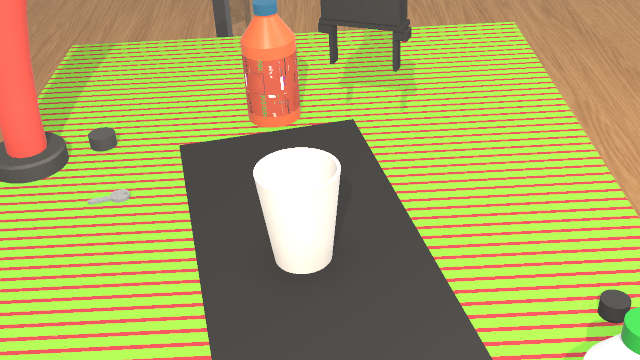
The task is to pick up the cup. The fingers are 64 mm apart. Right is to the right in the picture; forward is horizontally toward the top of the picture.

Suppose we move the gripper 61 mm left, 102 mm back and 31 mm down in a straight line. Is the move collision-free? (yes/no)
yes
